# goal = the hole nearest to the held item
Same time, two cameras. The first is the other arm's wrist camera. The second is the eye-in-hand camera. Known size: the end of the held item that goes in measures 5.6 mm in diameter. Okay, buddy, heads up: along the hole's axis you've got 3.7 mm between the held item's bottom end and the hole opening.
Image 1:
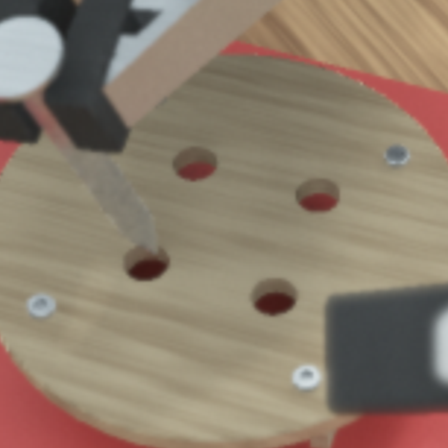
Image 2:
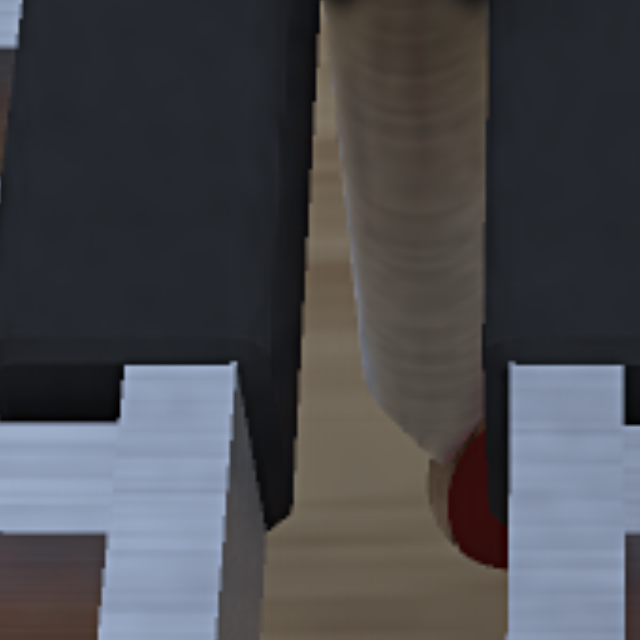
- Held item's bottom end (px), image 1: x=156, y=252
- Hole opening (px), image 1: x=146, y=262
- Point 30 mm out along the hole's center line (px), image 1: x=115, y=135
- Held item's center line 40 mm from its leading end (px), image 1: x=48, y=102
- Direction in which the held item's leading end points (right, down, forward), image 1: [0.16, 0.37, 0.92]
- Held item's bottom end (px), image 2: x=442, y=454
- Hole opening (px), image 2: x=517, y=476
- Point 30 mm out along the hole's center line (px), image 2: x=345, y=255
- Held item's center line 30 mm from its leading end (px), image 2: x=416, y=66
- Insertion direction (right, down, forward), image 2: [0.18, 0.46, 0.87]
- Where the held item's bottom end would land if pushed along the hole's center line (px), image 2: x=461, y=476
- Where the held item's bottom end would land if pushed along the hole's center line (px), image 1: x=159, y=266
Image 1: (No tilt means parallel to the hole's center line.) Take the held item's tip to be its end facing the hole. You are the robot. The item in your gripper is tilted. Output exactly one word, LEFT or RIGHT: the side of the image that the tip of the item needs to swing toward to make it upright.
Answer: LEFT
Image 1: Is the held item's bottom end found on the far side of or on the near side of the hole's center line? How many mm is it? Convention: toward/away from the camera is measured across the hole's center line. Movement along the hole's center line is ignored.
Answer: Near side, 1.3 mm
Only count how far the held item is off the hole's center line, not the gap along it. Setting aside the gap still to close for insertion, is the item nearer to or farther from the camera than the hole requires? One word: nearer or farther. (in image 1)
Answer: nearer
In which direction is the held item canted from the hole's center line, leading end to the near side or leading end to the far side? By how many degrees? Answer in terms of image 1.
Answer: Far side, 4°
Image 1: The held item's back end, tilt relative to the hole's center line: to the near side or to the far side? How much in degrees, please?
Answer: Near side, 4°
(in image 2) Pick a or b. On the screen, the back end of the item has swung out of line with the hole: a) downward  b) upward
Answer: b
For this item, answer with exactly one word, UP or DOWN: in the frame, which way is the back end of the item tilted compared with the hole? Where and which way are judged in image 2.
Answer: UP
